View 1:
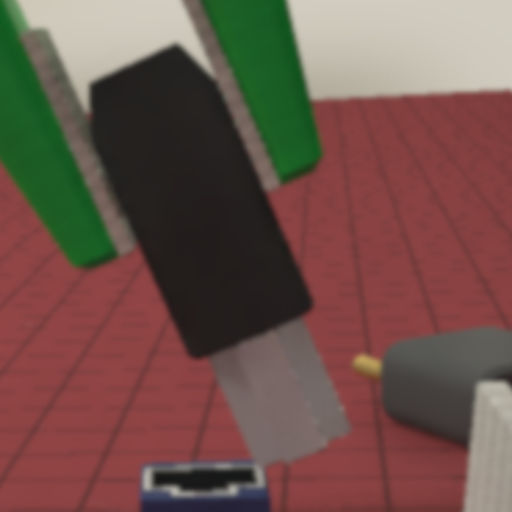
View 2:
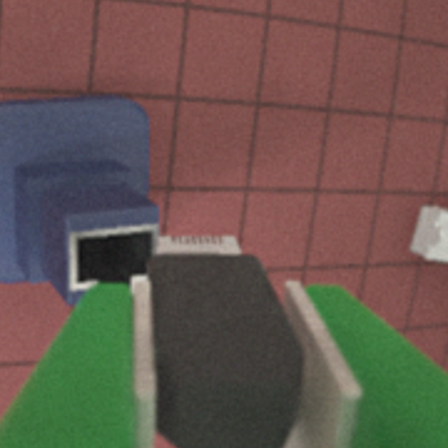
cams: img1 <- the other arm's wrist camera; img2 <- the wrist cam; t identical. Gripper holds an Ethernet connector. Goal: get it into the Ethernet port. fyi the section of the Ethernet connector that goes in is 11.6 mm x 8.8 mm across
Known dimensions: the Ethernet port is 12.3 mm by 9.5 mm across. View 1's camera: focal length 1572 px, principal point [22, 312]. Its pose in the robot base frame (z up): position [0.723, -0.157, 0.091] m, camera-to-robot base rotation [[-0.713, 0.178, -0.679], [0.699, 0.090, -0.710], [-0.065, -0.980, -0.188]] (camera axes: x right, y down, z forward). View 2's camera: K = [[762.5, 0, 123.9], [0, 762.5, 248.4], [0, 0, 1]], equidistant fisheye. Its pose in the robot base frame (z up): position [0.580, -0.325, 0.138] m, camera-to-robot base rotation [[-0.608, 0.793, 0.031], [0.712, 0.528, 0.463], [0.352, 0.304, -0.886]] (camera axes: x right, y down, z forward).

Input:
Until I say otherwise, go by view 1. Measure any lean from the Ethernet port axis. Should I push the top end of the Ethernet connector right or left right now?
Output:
Right
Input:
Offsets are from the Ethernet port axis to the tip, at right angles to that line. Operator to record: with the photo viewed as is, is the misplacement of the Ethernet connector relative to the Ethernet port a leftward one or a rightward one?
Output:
Rightward
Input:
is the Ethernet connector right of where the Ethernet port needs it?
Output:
yes
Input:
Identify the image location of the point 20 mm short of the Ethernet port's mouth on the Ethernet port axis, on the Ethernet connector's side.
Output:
[195, 310]
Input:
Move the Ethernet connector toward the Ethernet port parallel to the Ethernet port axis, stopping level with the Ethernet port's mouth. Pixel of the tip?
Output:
[304, 474]
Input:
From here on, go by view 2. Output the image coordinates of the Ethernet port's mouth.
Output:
[114, 256]
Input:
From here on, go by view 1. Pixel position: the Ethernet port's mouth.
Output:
[203, 477]
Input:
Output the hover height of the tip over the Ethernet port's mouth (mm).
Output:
3.6
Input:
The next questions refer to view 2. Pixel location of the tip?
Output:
[195, 256]
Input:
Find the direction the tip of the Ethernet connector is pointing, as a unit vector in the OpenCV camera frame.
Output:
[0.01, -0.31, 0.95]
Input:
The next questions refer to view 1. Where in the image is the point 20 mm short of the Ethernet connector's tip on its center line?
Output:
[234, 289]
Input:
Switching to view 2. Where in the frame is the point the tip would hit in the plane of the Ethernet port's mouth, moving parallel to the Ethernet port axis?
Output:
[185, 249]
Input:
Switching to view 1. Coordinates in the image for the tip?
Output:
[303, 444]
